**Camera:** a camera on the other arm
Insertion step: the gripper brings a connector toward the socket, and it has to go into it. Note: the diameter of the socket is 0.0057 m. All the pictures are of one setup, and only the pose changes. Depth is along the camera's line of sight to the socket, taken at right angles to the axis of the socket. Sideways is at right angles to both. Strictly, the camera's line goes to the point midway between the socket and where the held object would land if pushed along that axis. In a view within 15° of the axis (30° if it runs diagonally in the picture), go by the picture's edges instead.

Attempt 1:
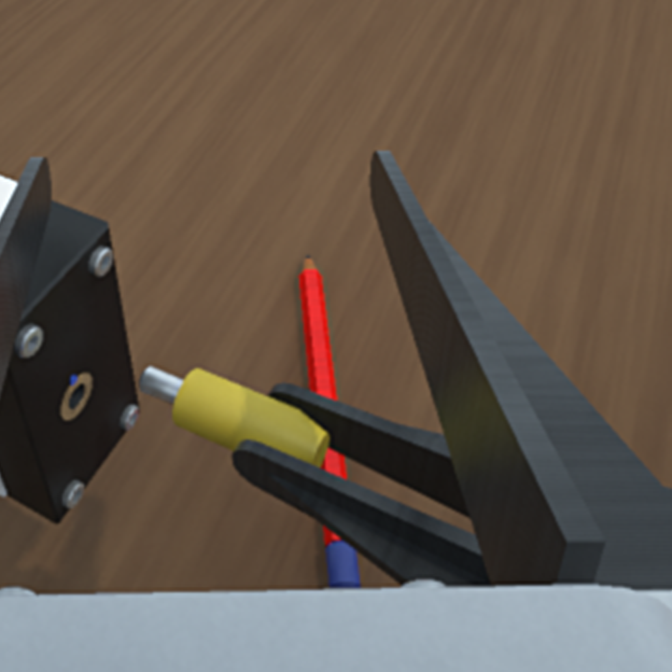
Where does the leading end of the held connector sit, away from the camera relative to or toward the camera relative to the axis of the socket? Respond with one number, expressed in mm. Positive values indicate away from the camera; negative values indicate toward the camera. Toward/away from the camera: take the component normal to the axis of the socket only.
4.2
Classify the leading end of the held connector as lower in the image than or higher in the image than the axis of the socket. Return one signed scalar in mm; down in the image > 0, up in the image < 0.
-9.2
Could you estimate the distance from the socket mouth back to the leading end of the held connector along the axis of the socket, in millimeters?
10.1 mm

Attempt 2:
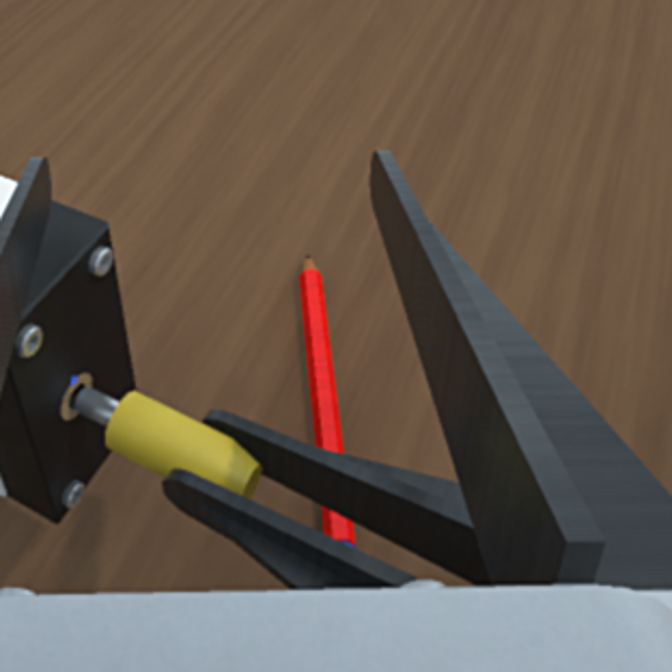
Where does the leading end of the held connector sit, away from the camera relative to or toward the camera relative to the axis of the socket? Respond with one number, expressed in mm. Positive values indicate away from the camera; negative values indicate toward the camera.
0.0
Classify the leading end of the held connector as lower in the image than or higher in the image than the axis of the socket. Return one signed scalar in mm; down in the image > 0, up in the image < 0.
0.0
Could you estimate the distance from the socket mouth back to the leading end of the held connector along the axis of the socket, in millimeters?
0.8 mm

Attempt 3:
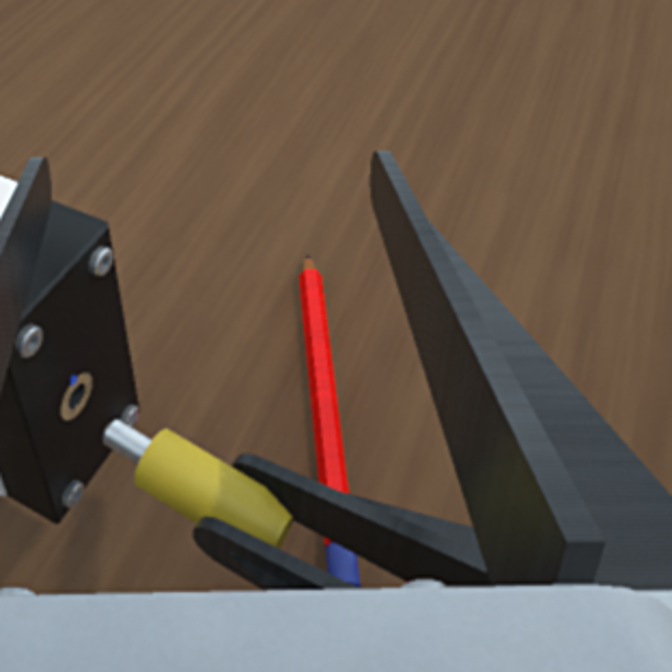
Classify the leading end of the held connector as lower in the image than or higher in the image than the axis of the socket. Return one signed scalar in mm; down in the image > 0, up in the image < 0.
3.1
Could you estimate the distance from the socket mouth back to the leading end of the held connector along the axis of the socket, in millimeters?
9.5 mm

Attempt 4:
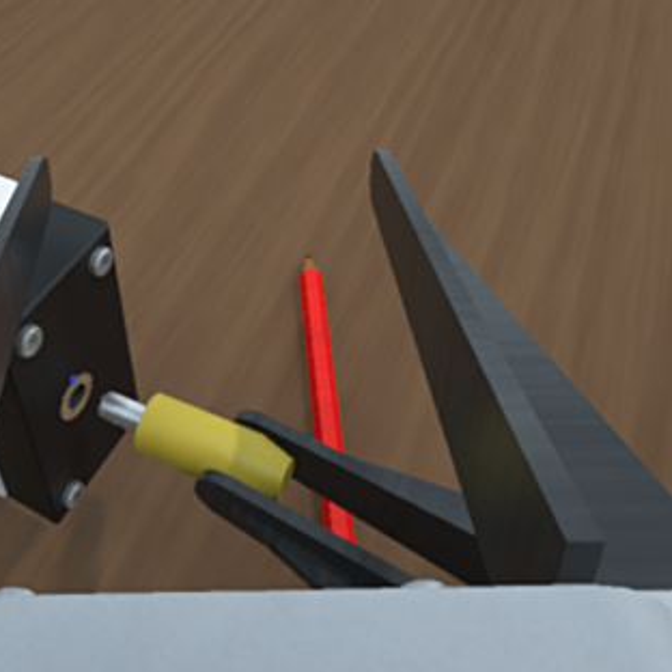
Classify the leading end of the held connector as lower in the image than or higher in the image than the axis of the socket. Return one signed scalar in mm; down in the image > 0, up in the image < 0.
-1.1
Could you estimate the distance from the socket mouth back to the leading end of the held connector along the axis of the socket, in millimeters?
6.3 mm

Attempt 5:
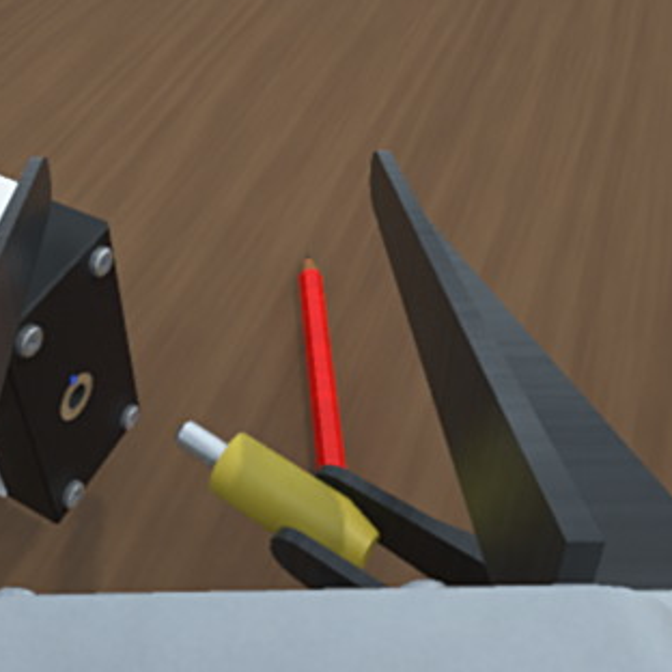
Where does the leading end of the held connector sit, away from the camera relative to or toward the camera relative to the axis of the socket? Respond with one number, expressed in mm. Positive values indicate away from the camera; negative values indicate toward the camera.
-3.1
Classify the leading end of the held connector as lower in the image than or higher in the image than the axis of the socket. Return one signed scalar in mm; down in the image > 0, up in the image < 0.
-2.9
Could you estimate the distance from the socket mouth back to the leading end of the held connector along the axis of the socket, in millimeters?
25.2 mm

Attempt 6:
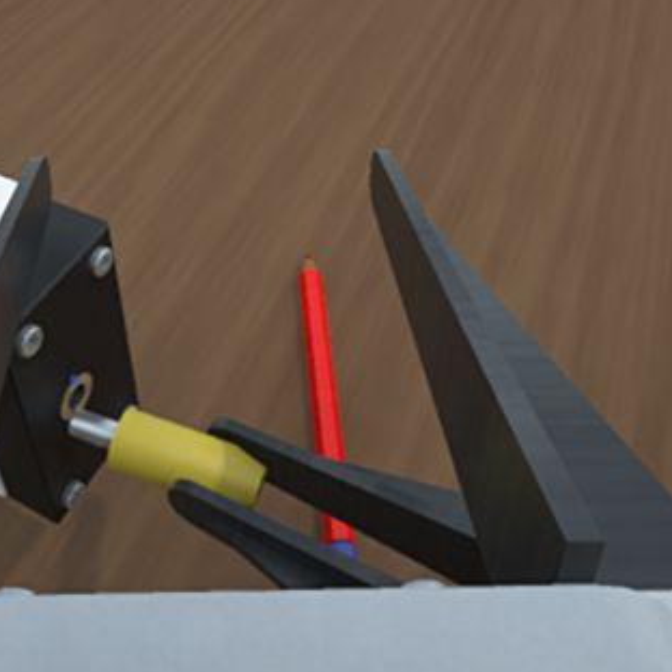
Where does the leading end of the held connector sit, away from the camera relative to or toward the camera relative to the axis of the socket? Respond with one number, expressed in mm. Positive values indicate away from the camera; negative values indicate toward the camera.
-1.0
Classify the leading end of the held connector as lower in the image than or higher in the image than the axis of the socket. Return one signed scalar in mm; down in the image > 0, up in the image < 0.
4.7
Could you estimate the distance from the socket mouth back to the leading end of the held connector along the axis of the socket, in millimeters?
2.0 mm

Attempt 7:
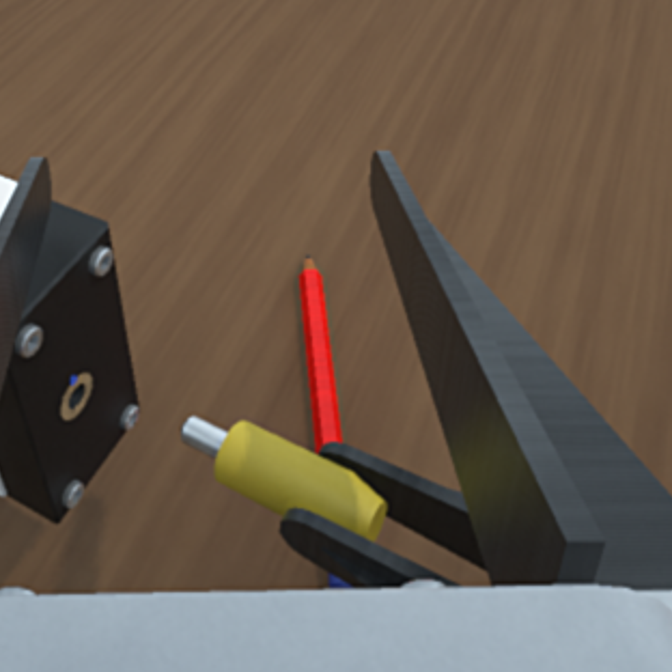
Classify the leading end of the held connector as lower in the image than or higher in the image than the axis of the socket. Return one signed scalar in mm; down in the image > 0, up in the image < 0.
-3.9
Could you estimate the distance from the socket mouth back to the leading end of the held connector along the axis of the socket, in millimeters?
25.4 mm

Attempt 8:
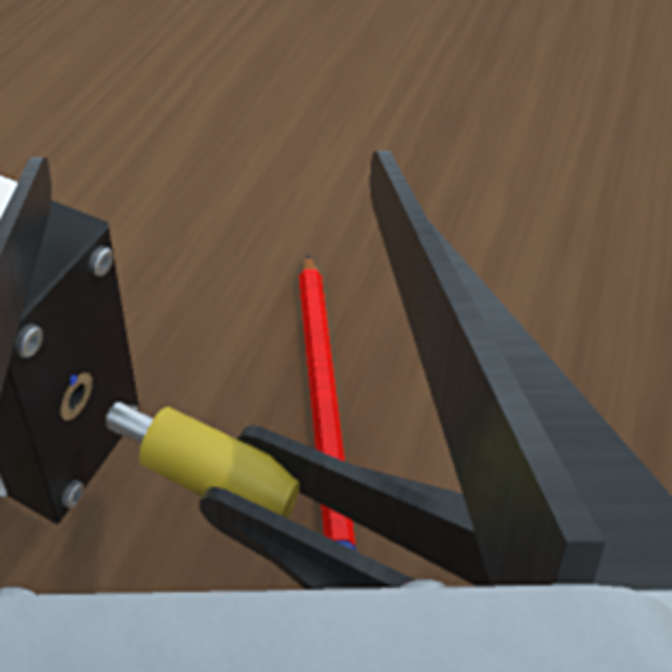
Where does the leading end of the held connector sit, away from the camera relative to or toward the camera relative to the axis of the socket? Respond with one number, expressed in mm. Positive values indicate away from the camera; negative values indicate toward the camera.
0.0
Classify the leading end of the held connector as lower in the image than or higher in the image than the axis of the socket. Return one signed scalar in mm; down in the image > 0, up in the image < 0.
0.0
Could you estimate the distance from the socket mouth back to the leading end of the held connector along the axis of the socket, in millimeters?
8.8 mm
